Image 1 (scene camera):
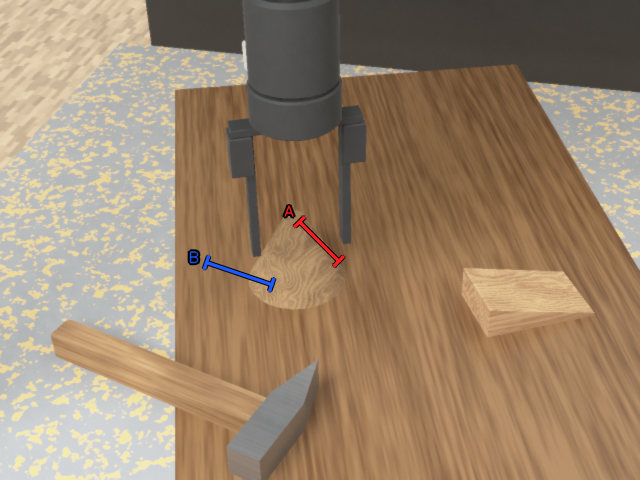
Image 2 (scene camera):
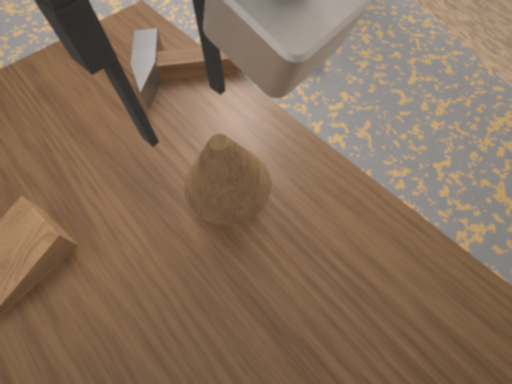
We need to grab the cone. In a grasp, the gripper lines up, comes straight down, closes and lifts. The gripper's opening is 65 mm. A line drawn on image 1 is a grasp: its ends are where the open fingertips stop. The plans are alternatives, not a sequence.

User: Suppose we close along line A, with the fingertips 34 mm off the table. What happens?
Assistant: It slips out of the fingers as they lift.

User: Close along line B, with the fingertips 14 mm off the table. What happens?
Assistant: A finger hits the cone on the way in.
